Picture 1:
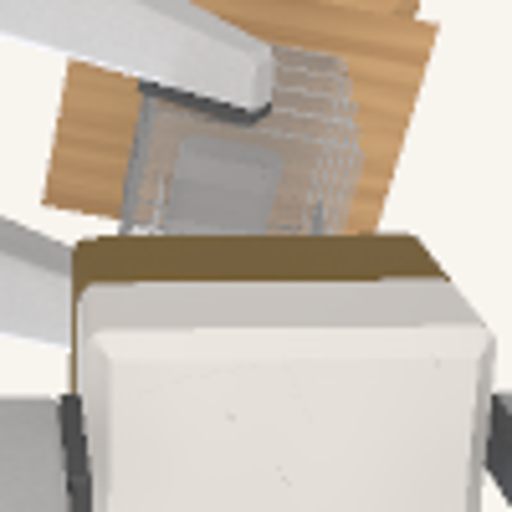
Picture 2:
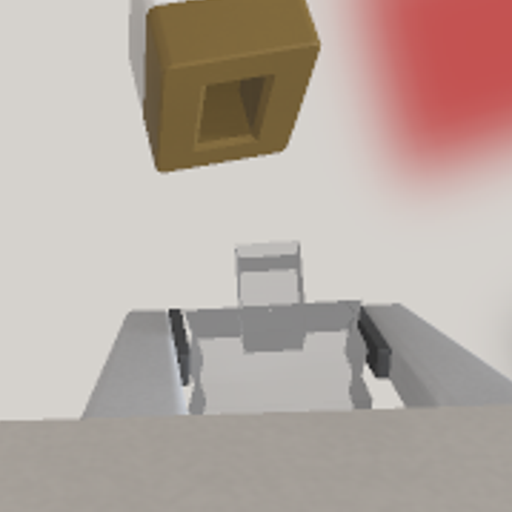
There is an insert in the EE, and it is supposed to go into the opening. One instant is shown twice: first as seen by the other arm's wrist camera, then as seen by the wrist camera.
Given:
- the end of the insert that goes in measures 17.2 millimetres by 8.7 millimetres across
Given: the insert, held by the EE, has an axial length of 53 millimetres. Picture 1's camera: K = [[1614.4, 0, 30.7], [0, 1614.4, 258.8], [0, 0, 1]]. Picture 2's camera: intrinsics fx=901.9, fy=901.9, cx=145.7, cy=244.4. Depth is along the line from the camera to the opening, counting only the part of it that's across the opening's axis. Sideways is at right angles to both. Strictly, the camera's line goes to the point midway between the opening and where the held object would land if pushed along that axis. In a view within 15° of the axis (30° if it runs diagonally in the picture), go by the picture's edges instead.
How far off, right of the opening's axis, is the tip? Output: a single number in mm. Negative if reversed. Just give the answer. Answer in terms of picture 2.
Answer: -1
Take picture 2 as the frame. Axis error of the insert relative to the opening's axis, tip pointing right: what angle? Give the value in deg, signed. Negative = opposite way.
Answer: +11.0
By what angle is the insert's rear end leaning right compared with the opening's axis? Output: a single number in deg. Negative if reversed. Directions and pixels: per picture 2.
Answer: -11.0
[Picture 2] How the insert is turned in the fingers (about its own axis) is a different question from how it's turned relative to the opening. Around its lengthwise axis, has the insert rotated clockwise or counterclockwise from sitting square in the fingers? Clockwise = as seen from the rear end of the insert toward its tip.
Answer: Counterclockwise
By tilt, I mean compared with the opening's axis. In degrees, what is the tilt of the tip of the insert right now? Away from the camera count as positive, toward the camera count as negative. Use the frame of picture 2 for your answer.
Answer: -4.8°
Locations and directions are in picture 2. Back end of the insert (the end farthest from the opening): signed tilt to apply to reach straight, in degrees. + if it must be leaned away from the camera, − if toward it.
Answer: -4.8°
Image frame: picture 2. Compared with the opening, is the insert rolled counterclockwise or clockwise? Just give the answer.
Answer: Counterclockwise
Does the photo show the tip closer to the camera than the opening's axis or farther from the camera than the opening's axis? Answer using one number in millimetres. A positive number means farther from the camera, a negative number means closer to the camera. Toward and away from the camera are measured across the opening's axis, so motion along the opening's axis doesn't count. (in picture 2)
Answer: +3
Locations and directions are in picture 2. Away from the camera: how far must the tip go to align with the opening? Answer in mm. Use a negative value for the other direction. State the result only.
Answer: -3
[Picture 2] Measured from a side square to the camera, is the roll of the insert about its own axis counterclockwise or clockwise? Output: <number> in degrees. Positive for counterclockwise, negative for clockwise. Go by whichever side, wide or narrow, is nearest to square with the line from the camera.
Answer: -0.7
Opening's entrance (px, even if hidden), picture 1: [242, 352]
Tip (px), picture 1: [234, 268]
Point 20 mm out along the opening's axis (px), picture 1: [213, 276]
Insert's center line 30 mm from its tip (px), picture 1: [232, 146]
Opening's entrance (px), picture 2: [231, 115]
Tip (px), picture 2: [267, 257]
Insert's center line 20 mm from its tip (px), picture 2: [277, 397]
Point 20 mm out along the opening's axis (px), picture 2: [265, 234]
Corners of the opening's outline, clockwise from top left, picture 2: [207, 88], [268, 78], [252, 139], [198, 148]
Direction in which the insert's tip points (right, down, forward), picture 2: [-0.03, -0.96, 0.27]
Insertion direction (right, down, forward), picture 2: [-0.20, -0.90, 0.38]
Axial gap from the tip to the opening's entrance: 23 mm
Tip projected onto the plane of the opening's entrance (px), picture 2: [229, 124]
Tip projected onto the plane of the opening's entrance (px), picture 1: [270, 352]
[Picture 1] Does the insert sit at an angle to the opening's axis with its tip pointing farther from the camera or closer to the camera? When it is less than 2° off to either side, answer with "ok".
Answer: Farther
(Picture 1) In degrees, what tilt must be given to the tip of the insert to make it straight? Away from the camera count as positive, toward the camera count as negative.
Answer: -6.1°
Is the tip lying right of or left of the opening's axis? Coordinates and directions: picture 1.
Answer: Right
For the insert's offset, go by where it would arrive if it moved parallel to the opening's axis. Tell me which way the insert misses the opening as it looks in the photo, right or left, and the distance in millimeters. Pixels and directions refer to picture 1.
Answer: Right, 2 millimeters
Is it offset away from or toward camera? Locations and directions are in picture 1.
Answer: Away
